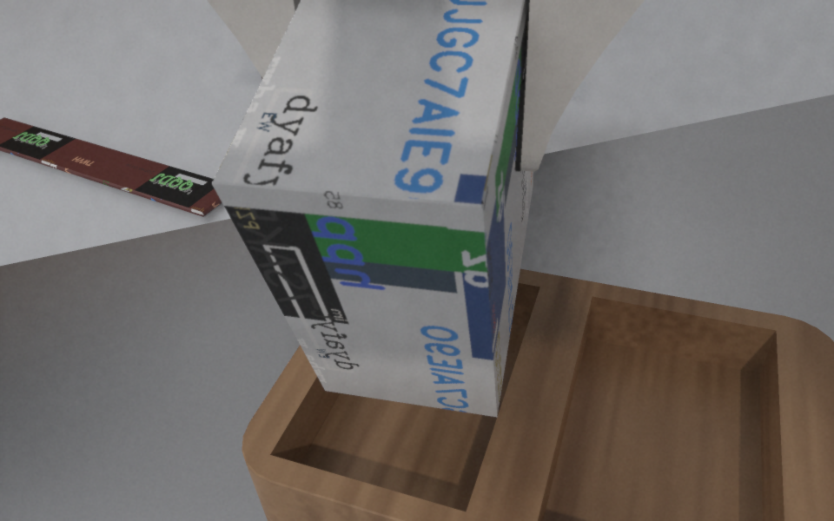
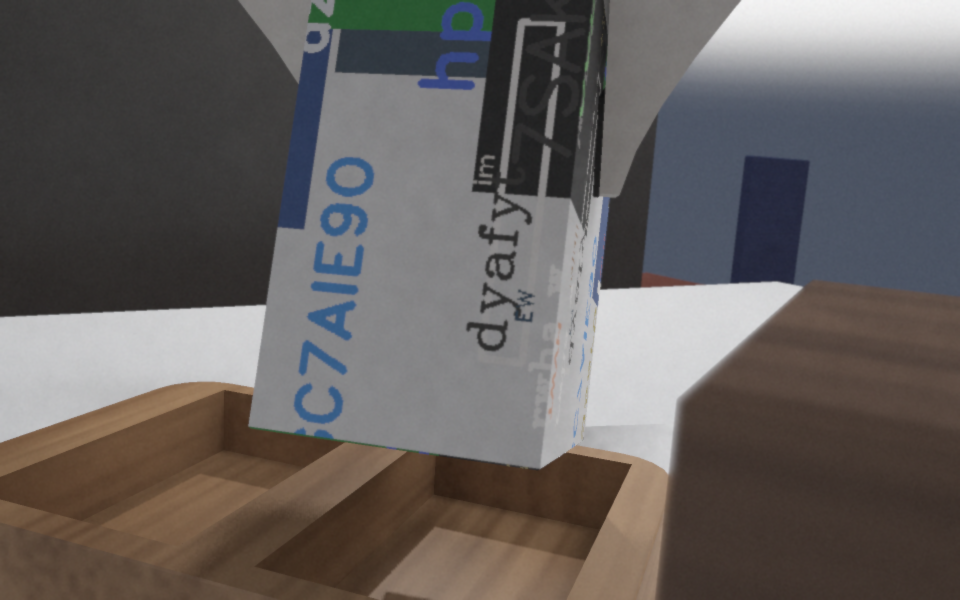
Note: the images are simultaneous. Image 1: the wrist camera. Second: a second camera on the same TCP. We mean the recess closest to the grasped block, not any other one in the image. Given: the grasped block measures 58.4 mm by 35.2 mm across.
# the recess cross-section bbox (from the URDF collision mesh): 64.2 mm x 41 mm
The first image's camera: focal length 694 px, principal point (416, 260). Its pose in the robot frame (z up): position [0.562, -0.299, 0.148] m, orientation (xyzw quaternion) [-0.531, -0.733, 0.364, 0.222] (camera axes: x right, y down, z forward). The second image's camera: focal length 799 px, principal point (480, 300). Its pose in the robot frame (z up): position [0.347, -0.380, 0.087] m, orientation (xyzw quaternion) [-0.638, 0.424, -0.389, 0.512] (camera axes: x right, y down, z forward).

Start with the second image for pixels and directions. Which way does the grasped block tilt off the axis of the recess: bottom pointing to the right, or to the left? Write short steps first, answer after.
Bottom at (450, 436)
50 mm back along its center line: (489, 113)
If it were straight, that would be at (469, 93)
The difference has a component of 20.4 px to the right
At about 6.78 px/mm, that's 20.4 / 6.78 = 3.0 mm
Its back end leans asin(3.0 / 50) = 3° that way, so its bottom points to the left
So: left

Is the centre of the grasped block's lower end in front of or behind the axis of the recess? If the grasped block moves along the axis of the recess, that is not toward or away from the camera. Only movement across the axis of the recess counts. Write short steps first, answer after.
The second image: bottom at (450, 436), recess at (476, 506)
The first image: bottom at (437, 281), recess at (419, 361)
Let g be the gap along the axis, d the offset away from the second image's camera, and s the offset to the right in the second image
s ≈ -4.8 mm
In the second image it looks 9.9 mm out along the axis: 0.91 g + 0.41 d + 0.01 s = 9.9
In the first image it looks 17.1 mm out along the axis: 0.67 g - 0.74 d + 0.05 s = 17.1
Solving: g = 15.3 mm, d = -9.6 mm
So: in front

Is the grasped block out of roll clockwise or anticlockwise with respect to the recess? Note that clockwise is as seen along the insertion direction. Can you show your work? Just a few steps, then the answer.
Across its bottom, its midline runs from (340, 421) to (567, 452)
Matched to the recess, that would run from (345, 420) to (564, 453)
So it's rolled about 6° anticlockwise
So: anticlockwise

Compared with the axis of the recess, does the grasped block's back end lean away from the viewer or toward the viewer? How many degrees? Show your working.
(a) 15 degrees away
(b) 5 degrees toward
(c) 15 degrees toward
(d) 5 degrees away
If it were straight, the grasped block would be seen about 70° from end-on
It's seen about 85° from end-on
Its back end leans 85 - 70 = 15° away from the viewer, so its bottom points toward the viewer
So: a

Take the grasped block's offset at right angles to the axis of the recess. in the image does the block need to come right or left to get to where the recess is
right
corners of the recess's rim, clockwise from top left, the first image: (387, 258), (540, 286), (466, 511), (270, 454)
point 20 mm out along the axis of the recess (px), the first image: (413, 296)
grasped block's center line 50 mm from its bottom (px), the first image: (407, 114)
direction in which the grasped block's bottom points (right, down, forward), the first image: [0.12, 0.57, 0.81]
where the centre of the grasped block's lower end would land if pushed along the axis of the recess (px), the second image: (444, 531)
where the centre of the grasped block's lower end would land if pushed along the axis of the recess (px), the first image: (440, 330)
